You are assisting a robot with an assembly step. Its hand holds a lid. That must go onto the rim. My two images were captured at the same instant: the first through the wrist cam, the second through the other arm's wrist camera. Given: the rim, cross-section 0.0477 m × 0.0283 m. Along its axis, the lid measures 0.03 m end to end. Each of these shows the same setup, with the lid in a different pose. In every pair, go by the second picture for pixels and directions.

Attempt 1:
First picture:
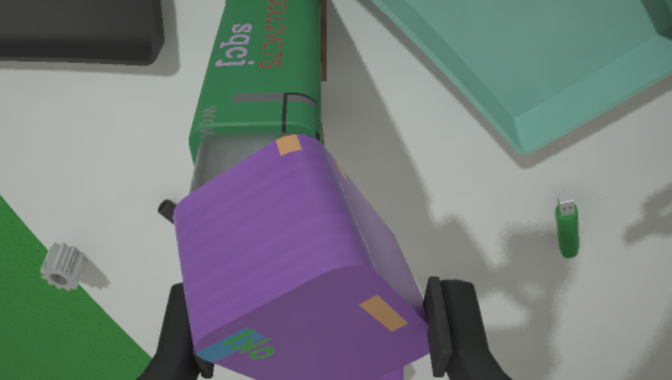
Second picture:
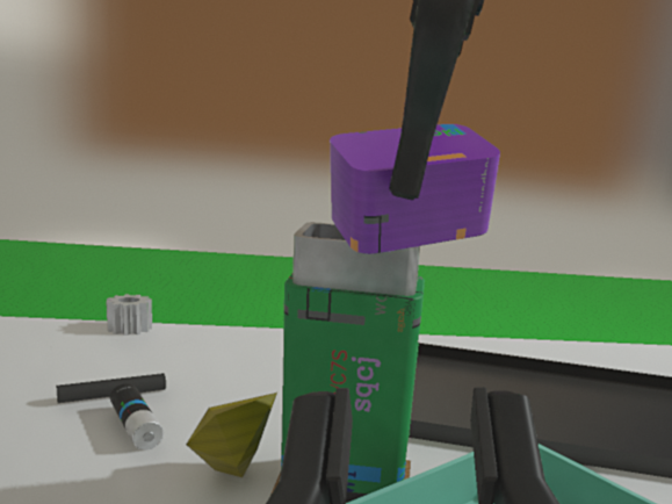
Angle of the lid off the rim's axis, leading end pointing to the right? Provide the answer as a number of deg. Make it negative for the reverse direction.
2

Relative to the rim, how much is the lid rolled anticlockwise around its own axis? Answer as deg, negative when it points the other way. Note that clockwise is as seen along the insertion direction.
27

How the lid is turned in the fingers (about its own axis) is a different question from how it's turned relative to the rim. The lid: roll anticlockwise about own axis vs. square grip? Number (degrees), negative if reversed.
27

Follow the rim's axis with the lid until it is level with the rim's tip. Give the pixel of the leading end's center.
[407, 245]

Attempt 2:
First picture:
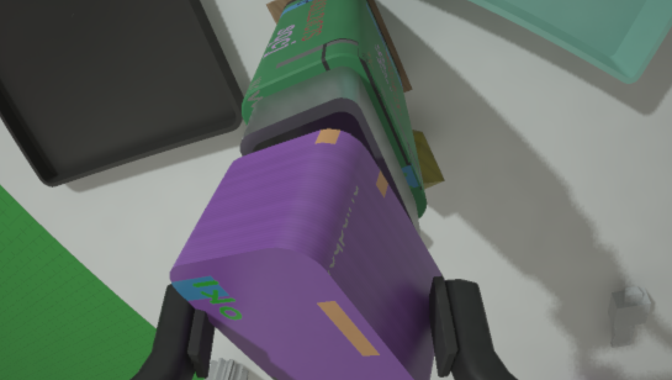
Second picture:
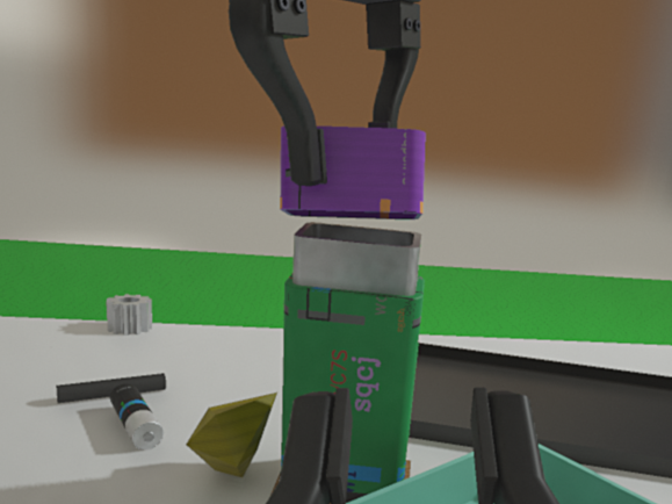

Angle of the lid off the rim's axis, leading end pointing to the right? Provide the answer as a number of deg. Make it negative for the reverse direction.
2

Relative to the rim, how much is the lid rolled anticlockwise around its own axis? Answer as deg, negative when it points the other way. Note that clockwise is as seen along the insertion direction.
5

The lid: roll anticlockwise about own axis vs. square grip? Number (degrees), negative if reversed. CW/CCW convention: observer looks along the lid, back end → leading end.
31

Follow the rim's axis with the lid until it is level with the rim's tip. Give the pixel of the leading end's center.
[351, 233]

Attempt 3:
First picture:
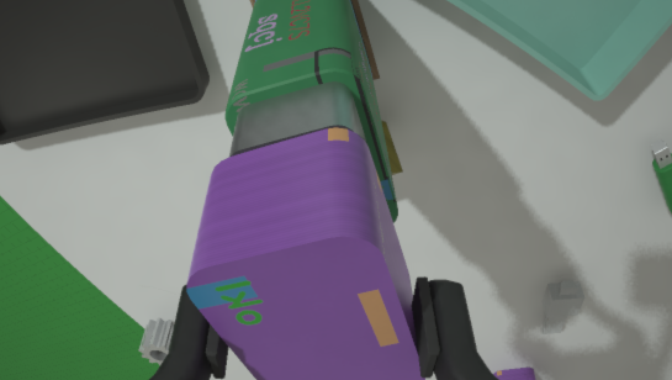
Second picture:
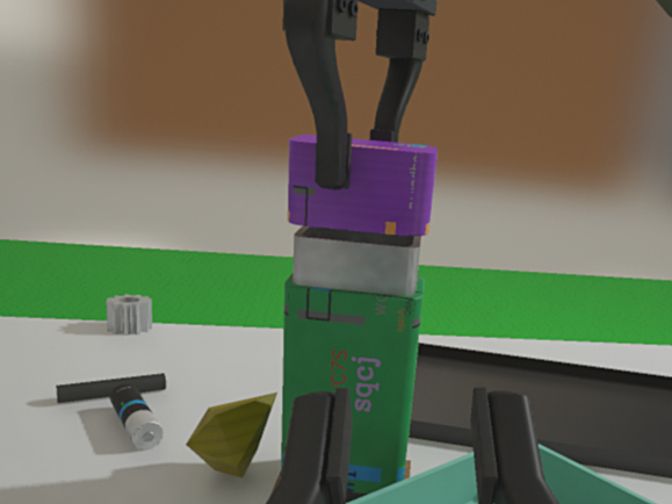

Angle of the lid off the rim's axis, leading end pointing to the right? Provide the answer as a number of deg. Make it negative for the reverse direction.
0

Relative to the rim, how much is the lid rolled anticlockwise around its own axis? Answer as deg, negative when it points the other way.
1

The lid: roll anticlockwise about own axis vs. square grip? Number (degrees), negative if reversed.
18

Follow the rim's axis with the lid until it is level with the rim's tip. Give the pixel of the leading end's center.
[360, 234]
